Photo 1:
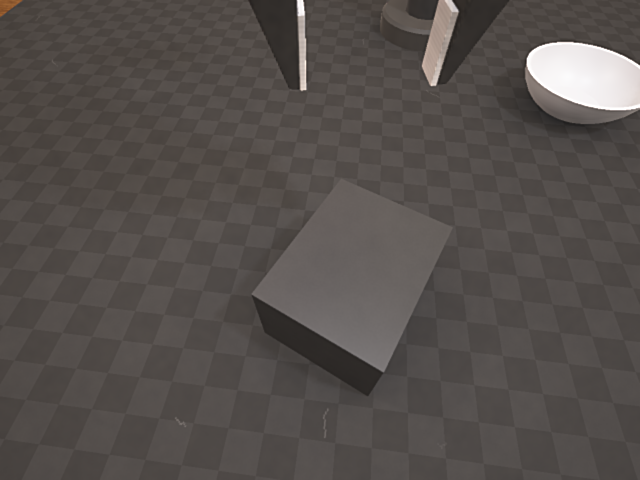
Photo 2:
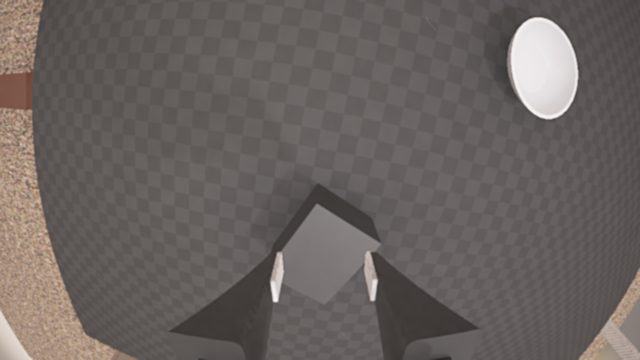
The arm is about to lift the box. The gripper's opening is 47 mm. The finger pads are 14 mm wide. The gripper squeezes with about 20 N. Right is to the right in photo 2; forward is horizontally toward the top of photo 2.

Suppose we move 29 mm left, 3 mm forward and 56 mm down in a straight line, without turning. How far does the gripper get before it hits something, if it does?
All the way
